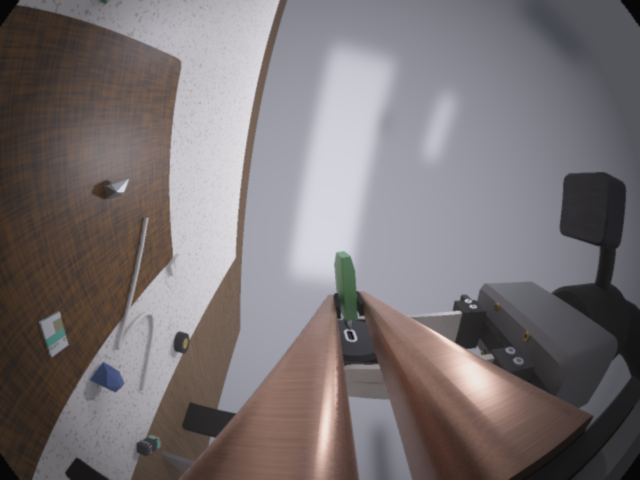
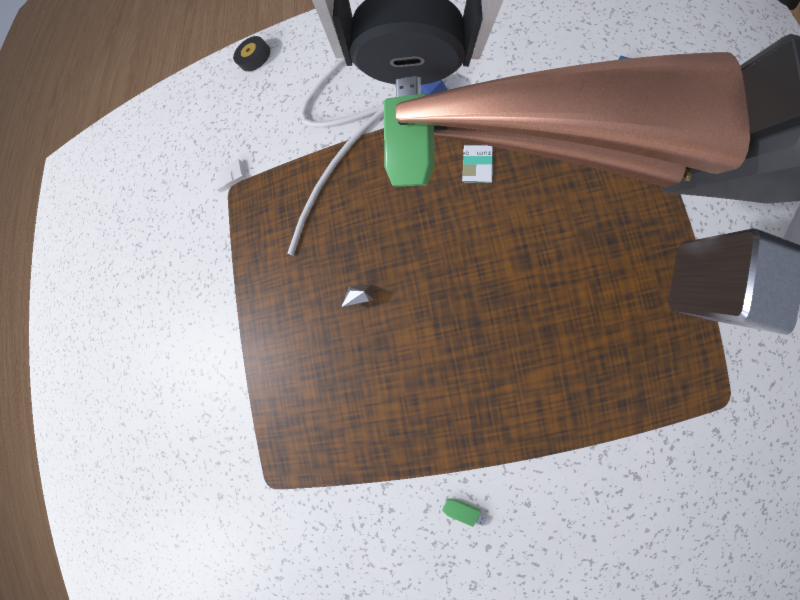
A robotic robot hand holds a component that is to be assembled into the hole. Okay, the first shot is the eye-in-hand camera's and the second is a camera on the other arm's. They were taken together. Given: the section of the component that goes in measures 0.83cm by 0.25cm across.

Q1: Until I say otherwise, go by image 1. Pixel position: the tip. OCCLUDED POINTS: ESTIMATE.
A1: [348, 325]

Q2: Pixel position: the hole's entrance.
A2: [350, 335]

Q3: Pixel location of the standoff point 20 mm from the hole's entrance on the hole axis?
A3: [356, 298]

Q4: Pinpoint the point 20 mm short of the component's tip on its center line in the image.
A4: [345, 287]

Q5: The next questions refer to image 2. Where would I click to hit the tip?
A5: [407, 78]

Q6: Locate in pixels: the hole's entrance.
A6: [407, 61]

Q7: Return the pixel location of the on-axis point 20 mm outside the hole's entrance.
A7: [405, 115]

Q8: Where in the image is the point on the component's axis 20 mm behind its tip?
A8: [409, 136]

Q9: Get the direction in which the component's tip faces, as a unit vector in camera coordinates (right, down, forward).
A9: [-0.01, -0.99, -0.15]

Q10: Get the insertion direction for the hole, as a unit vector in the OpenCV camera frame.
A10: [0.03, -1.00, 0.02]

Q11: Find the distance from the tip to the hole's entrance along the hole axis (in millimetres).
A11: 5

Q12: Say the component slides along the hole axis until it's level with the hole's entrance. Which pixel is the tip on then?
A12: [408, 64]

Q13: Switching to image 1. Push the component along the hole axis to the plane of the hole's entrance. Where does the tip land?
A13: [346, 335]

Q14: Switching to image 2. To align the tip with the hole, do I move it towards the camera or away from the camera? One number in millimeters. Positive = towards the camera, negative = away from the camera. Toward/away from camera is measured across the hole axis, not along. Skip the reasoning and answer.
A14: +2

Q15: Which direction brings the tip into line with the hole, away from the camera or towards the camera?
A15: Towards

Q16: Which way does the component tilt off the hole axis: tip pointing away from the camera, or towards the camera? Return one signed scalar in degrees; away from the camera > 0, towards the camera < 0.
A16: -10

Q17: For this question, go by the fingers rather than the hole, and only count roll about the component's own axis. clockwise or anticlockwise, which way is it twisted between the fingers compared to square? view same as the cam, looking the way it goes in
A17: anticlockwise

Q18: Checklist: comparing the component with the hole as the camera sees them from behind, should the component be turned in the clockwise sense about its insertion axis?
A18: Yes

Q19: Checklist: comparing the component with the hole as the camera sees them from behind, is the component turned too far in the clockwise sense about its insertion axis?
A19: No

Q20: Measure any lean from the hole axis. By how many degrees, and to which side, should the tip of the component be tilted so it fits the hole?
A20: 2° to the right

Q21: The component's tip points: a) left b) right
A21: a

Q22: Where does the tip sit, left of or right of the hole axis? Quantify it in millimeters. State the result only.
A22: 0 mm

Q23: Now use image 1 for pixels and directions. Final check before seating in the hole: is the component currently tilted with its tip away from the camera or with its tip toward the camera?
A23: It is tilted with its tip 2° away from the camera.

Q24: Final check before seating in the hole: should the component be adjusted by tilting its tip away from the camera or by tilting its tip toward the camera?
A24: It should be adjusted by tilting its tip 2° toward the camera.

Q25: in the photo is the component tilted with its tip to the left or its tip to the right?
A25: right

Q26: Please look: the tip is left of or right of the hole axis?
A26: Left

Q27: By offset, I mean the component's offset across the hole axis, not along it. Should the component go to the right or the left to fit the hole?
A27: It should go to the right.
